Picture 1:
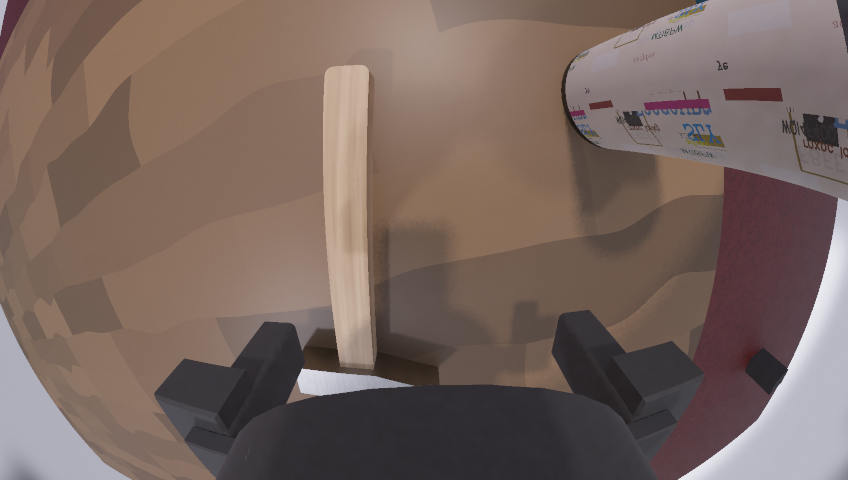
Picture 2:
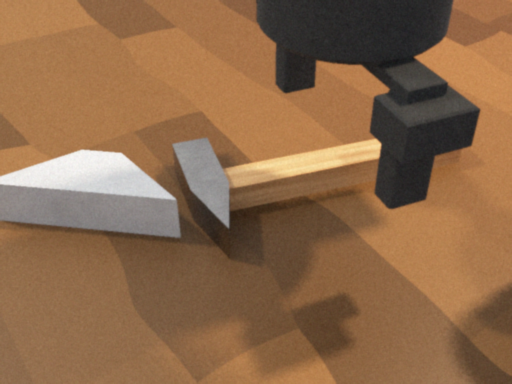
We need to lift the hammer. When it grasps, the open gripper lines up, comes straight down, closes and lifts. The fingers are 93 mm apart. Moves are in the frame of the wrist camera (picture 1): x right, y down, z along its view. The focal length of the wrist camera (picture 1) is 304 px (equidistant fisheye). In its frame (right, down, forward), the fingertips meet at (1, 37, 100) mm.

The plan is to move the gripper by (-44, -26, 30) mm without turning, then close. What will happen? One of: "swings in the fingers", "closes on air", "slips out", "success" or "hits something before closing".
closes on air
